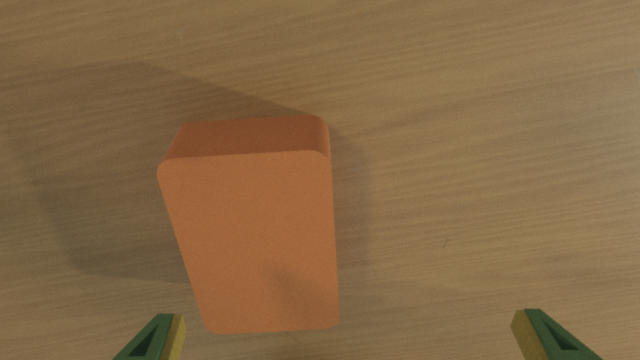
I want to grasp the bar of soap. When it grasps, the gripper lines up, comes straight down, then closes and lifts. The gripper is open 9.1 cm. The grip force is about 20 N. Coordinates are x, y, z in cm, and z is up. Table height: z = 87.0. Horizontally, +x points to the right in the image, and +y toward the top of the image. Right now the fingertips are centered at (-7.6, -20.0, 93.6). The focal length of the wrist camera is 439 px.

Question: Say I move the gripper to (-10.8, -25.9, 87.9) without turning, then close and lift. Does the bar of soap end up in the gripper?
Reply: No.

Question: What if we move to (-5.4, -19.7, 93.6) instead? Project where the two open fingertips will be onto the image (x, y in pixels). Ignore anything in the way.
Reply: (263, 313) and (593, 308)

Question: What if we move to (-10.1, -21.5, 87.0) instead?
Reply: (167, 216) and (383, 214)

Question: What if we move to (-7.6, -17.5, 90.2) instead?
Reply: (197, 178) and (489, 175)

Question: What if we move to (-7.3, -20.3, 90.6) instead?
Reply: (217, 252) and (485, 249)
